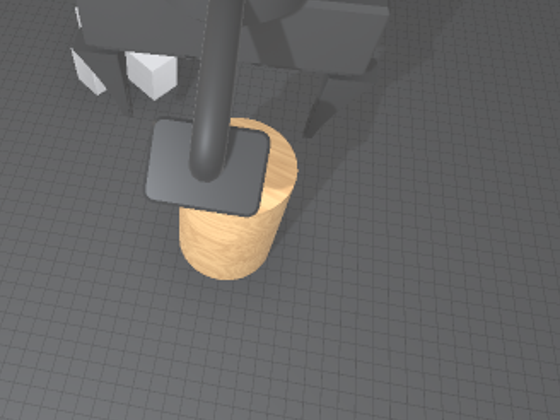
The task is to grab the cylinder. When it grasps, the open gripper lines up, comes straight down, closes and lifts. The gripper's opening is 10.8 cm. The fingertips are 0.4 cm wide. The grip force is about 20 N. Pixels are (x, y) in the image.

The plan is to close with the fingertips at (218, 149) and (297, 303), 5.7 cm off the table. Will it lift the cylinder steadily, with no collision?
Yes
